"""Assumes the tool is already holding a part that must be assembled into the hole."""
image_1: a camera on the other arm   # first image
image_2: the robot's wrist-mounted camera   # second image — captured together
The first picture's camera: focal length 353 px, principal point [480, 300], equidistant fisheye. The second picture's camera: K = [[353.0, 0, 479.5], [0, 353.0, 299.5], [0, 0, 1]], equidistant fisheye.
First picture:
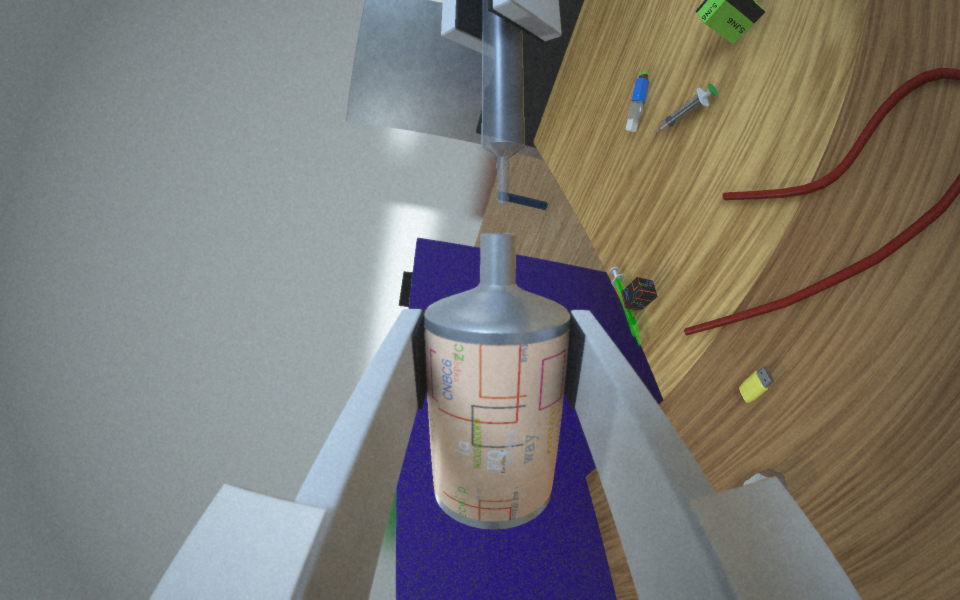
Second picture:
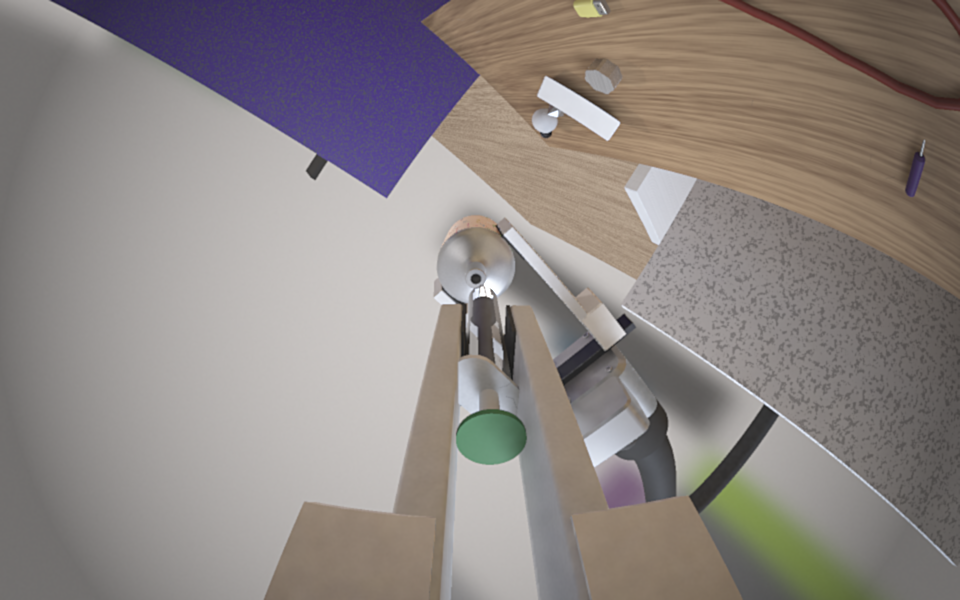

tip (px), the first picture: [502, 204]
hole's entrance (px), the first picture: [498, 233]
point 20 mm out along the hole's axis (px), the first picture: [498, 162]
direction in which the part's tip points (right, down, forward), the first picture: [-0.01, 0.98, 0.20]
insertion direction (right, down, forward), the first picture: [-0.01, 0.98, 0.20]
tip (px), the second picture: [482, 287]
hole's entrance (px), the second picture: [475, 278]
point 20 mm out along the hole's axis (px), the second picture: [476, 292]
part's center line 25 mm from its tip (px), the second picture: [483, 307]
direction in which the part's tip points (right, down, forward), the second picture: [-0.01, -0.34, 0.94]
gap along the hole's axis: 8.0 mm
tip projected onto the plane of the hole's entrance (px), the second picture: [481, 281]
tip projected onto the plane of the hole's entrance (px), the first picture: [502, 233]
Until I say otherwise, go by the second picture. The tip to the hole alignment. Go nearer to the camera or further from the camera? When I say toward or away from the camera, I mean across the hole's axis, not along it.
nearer
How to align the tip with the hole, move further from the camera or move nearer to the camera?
nearer
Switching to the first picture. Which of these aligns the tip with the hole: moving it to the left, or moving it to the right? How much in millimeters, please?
1.1 mm left
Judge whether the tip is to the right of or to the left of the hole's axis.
right
